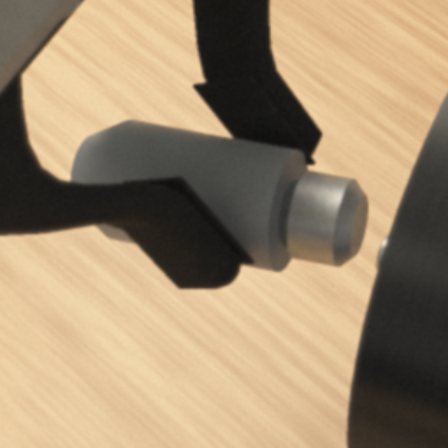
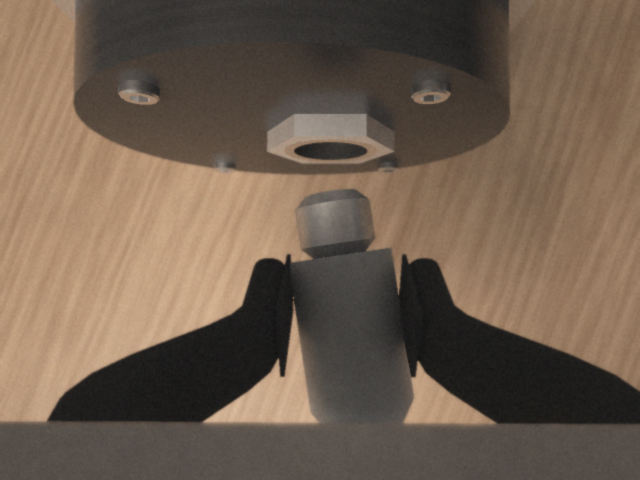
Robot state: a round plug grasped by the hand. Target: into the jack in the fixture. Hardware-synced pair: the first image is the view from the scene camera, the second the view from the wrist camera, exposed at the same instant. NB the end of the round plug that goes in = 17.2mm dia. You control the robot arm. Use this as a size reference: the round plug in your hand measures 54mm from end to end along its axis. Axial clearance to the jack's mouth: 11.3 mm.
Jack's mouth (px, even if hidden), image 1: (415, 263)
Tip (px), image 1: (359, 225)
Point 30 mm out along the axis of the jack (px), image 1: (274, 214)
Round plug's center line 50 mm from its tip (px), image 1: (111, 177)
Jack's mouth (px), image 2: (330, 151)
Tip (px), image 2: (330, 194)
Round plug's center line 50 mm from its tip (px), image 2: (363, 412)
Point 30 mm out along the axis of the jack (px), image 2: (330, 275)
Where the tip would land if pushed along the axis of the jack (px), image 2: (330, 145)
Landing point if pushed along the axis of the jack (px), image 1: (414, 244)

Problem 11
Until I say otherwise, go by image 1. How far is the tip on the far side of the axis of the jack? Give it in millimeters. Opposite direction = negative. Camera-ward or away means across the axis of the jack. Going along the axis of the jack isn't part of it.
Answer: -5.1

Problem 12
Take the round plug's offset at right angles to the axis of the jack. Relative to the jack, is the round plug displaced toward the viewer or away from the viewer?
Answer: Toward the viewer

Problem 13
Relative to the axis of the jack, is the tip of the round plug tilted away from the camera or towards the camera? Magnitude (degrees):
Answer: Away, 4 degrees

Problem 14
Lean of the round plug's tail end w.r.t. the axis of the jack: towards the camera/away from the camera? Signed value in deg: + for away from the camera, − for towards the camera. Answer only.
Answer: -4

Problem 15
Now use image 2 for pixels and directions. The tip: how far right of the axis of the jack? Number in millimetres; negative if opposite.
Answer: 0.0
